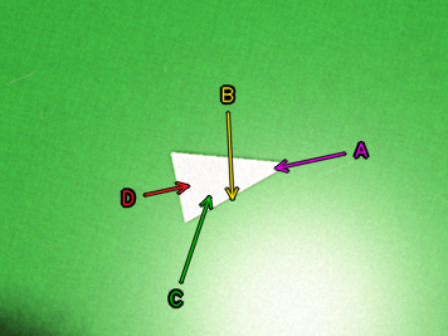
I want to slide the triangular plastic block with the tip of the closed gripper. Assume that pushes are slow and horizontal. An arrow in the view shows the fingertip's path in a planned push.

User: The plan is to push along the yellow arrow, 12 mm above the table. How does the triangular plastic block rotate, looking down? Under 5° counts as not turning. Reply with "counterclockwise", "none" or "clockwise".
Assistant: clockwise
